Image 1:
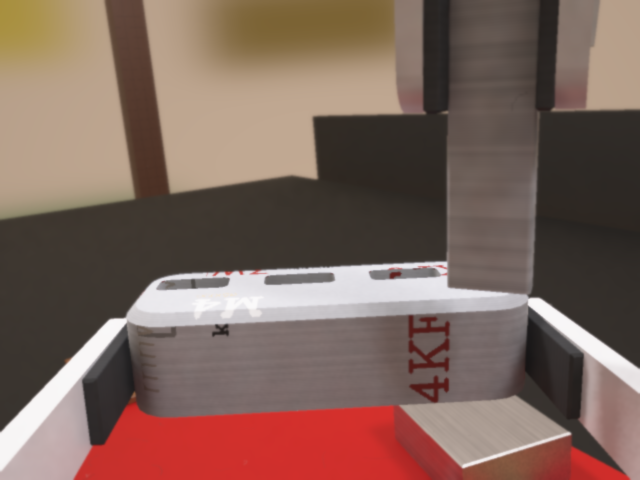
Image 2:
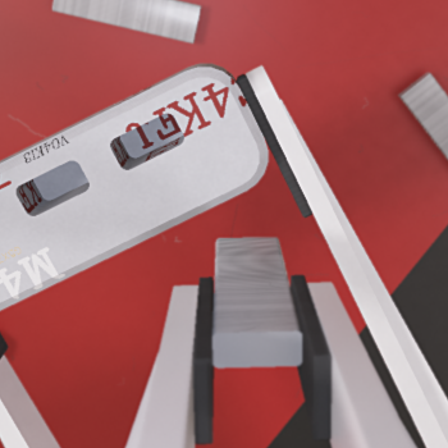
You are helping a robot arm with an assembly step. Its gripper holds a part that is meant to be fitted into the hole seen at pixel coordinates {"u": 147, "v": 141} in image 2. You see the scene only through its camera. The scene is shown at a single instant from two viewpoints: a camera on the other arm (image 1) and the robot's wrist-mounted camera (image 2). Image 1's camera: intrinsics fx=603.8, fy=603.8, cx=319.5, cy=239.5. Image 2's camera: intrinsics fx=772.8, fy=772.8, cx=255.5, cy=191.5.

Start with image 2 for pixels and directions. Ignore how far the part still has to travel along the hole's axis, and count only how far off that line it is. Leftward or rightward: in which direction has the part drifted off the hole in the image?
Rightward

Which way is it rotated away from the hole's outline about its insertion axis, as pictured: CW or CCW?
CW

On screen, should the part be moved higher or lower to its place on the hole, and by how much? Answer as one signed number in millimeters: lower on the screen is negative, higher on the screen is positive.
+20.9 mm

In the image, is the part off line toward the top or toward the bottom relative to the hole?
Toward the bottom
